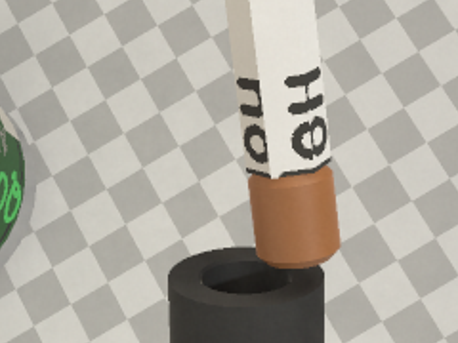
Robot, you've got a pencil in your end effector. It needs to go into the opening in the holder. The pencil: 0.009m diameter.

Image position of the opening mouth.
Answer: (246, 274)

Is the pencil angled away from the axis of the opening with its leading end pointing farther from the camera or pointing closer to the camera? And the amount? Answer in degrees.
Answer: closer, 3°

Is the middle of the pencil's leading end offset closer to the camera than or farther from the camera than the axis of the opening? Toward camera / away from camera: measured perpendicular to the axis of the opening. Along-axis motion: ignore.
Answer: closer

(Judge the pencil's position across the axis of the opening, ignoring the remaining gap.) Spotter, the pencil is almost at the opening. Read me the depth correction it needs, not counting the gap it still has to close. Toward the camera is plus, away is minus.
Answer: -3.1 mm

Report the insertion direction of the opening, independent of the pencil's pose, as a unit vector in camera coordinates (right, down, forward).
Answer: [0.02, 0.96, 0.27]

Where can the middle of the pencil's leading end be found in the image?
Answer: (299, 257)

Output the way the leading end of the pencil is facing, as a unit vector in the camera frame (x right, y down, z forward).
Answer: [0.12, 0.97, 0.21]

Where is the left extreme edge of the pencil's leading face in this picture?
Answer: (267, 261)

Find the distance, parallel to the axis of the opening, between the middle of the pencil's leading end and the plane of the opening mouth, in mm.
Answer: 3.2 mm

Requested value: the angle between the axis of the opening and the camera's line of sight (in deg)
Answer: 67°

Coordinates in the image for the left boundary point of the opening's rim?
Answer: (201, 275)

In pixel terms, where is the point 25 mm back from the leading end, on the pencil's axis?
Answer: (272, 26)

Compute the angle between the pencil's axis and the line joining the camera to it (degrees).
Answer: 71°

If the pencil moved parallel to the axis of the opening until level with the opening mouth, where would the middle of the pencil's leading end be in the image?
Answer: (299, 285)
